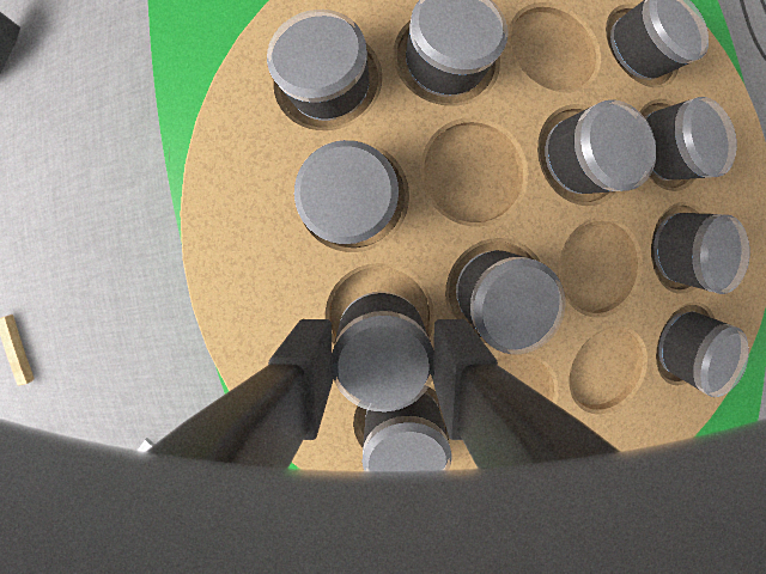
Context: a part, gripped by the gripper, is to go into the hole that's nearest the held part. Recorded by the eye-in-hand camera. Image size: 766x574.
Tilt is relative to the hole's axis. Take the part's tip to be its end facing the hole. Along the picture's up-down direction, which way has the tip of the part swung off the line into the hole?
Upward
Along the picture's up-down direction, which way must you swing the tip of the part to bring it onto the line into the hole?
Downward
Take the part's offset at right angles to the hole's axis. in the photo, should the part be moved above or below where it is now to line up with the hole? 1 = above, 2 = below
1
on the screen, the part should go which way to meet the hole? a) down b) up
b
